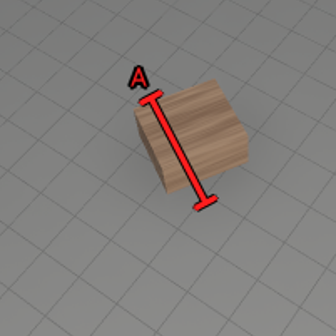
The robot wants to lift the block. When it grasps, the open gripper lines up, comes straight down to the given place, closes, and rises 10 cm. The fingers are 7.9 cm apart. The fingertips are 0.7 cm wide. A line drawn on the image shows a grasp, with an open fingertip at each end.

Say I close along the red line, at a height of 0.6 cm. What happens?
It's held firmly, and lifts cleanly.
